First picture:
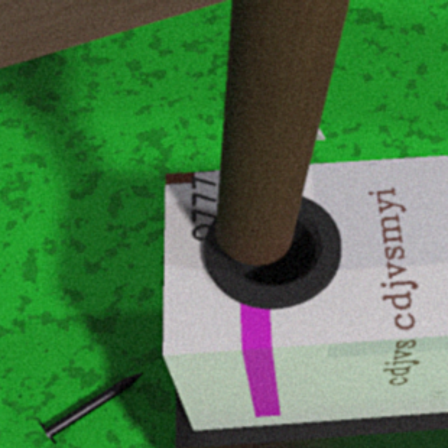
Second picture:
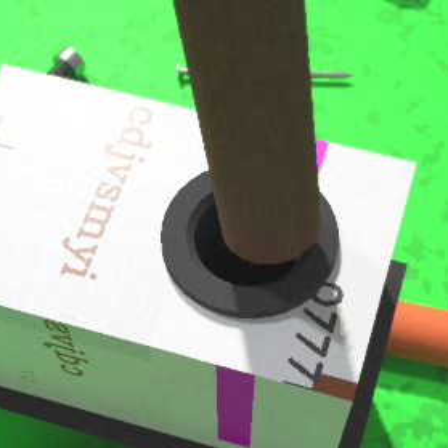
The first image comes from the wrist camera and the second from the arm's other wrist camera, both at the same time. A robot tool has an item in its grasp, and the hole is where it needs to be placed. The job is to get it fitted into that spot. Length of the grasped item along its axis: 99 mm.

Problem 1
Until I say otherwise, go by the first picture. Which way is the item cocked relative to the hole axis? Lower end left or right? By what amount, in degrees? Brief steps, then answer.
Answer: Lower end at (254, 231)
50 mm back along its center line: (275, 92)
If it were straight, that would be at (233, 77)
The difference has a component of 40.1 px right
At about 4.96 px/mm, that's 40.1 / 4.96 = 8.1 mm
Its top leans asin(8.1 / 50) = 9° that way, so its lower end points left
Answer: 9° left
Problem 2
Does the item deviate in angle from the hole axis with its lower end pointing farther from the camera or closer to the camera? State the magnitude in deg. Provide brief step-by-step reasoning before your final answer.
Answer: Lower end at (254, 231)
50 mm back along its center line: (275, 92)
If it were straight, that would be at (233, 77)
The difference has a component of 15.9 px closer to the camera
At about 3.6 px/mm, that's 15.9 / 3.6 = 4.4 mm
Its top leans asin(4.4 / 50) = 5° that way, so its lower end points farther from the camera
Answer: 5° farther
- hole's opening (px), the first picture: (272, 245)
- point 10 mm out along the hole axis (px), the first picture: (270, 221)
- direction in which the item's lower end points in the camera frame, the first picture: [-0.17, 0.36, 0.92]
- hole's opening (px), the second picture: (249, 233)
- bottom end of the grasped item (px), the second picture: (271, 224)
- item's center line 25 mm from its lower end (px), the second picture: (258, 134)
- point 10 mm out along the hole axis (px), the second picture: (250, 206)
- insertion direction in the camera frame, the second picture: [0.01, 0.42, 0.91]
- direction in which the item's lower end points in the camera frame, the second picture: [0.14, 0.52, 0.84]
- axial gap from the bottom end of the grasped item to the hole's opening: 6.1 mm
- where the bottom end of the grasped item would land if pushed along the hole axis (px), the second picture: (270, 240)
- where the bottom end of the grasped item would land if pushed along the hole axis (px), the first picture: (256, 245)
